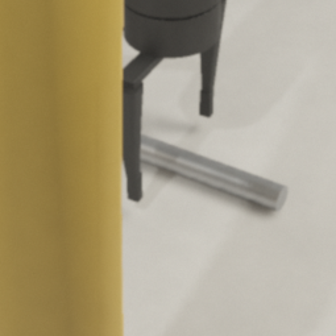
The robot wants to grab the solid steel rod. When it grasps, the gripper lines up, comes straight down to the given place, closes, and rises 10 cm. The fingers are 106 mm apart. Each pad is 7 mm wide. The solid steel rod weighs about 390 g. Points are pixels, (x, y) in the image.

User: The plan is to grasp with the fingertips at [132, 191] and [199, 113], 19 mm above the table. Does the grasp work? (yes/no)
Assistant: no
